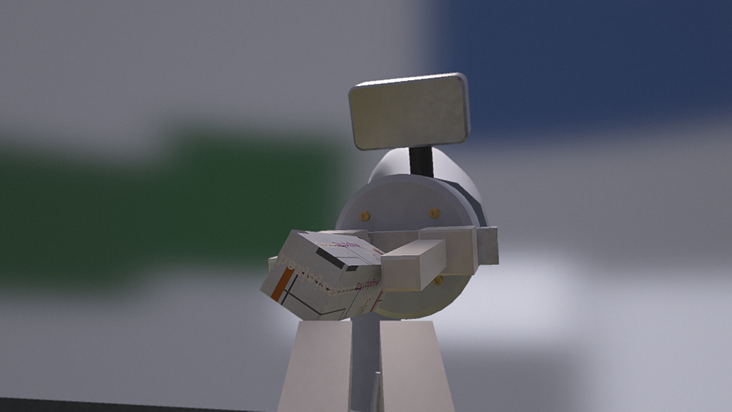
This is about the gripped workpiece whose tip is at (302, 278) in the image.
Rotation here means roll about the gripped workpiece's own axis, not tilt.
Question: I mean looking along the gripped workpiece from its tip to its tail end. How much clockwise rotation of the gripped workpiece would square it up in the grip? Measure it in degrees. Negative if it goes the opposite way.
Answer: -32

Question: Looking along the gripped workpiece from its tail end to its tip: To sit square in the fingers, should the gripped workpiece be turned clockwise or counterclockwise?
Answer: Clockwise
